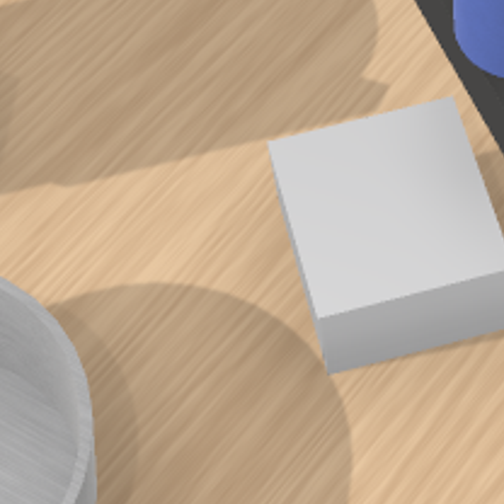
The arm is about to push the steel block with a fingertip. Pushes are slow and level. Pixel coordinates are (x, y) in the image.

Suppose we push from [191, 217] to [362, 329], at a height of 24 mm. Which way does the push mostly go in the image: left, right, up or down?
right

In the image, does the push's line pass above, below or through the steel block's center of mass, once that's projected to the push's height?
Below it

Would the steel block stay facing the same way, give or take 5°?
No
